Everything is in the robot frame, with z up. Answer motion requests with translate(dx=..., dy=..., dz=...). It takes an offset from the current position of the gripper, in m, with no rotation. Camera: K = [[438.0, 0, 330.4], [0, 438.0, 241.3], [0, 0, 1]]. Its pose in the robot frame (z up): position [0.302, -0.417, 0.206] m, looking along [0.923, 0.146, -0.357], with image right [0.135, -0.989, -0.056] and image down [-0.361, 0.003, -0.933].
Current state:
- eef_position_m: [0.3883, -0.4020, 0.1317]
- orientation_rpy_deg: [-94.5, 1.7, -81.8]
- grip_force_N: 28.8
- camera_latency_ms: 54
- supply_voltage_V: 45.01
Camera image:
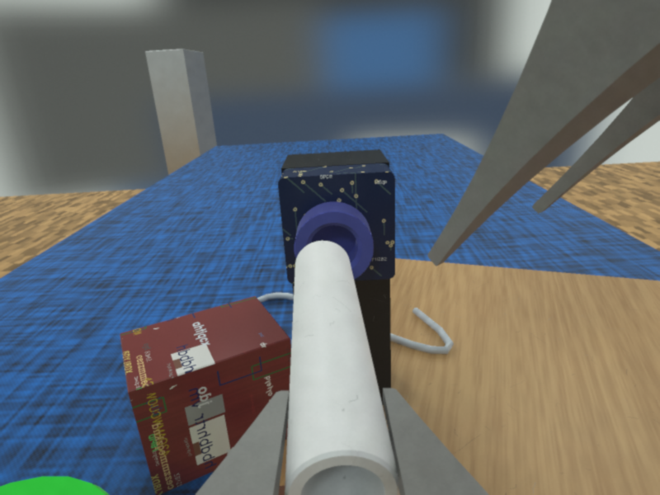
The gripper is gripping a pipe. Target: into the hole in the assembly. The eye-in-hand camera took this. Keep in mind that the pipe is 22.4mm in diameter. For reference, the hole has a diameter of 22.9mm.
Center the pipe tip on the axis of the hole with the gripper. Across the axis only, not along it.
translate(dx=0.0007, dy=-0.0048, dz=-0.0050)
